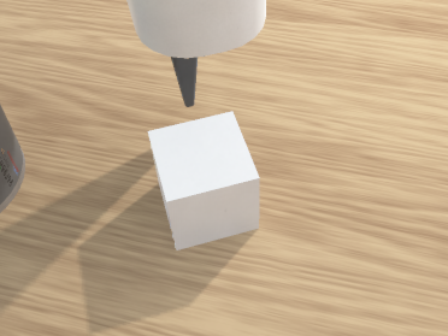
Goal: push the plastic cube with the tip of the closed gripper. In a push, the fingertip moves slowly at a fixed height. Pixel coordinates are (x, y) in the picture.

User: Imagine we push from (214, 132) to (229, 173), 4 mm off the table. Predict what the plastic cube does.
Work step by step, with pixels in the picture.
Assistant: In the picture, it goes mostly down.
The center of mass is at (204, 180). Projected to the push's height, it's at (206, 200).
The push's line passes right of the center of mass.
Pushing down, right of the center of mass, turns it clockwise.
Answer: It slides, and turns clockwise by about 20° (seen from above).
